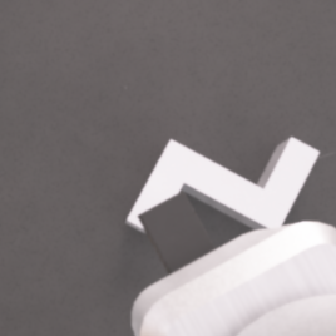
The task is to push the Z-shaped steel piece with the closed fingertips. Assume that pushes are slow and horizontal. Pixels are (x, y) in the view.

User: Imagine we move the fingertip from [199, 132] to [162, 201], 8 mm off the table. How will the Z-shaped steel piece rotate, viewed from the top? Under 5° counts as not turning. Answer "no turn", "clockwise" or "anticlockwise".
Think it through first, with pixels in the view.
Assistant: In the view, it goes mostly down.
The center of mass is at [219, 188].
The push's line passes left of the center of mass.
Pushing down, left of the center of mass, turns it counterclockwise.
Answer: anticlockwise
